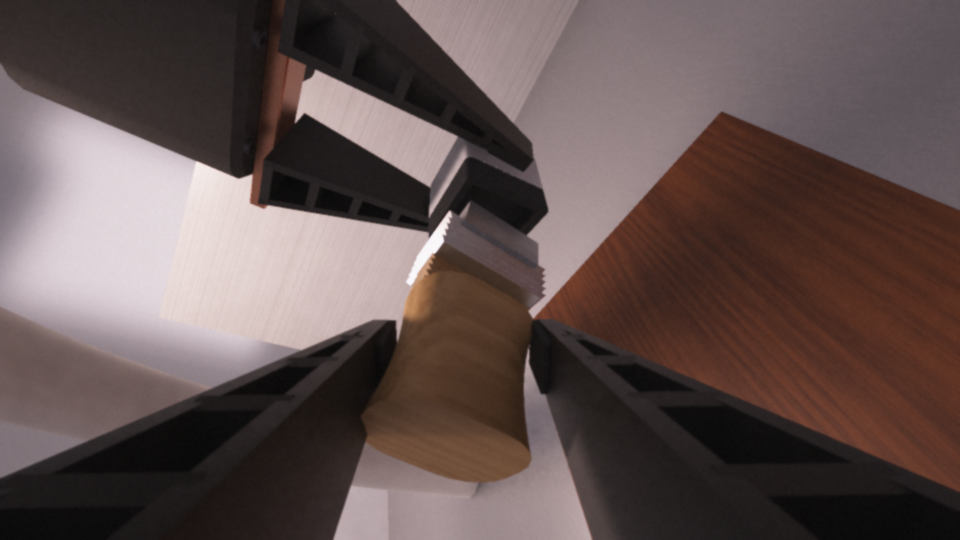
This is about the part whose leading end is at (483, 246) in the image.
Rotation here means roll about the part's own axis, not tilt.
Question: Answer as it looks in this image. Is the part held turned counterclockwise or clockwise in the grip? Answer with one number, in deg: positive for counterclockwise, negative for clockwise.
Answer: -31.1
